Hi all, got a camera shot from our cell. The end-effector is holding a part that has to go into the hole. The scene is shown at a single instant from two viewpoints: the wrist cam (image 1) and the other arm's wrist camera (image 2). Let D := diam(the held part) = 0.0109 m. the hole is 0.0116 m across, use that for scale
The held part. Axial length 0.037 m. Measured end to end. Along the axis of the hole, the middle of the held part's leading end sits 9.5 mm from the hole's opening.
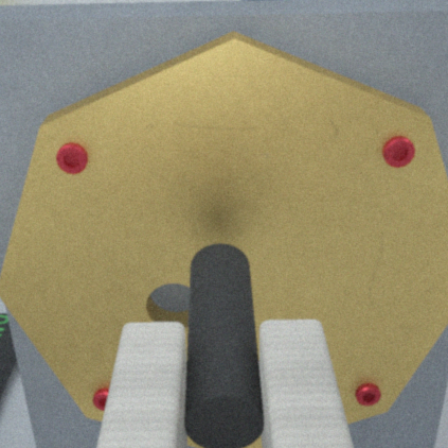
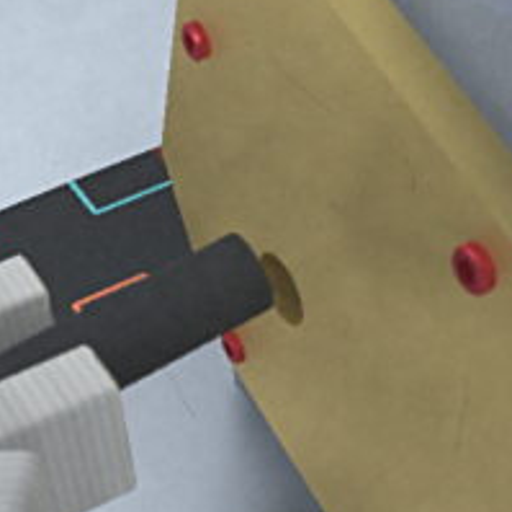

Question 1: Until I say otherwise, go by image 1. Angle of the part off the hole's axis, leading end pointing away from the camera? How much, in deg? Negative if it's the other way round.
-4

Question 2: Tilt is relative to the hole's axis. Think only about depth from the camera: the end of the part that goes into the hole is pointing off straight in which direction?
Toward the camera

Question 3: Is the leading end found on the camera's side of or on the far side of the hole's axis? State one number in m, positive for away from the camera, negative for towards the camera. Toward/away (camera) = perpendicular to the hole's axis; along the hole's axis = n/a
-0.0155

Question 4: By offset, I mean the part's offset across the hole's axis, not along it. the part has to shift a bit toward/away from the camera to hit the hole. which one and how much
away, 15.5 mm

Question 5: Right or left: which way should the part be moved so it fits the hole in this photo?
left

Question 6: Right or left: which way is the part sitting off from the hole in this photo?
right
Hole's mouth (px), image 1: [174, 307]
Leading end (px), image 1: [220, 268]
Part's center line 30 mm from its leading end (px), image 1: [223, 389]
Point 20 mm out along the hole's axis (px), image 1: [168, 370]
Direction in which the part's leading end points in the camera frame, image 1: [-0.01, -0.55, 0.83]
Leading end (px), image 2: [250, 271]
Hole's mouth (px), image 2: [281, 289]
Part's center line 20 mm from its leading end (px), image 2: [111, 344]
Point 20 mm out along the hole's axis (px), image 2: [157, 346]
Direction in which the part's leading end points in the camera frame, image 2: [0.83, -0.46, 0.32]
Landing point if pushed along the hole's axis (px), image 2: [313, 242]
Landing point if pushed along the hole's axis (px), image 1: [219, 243]
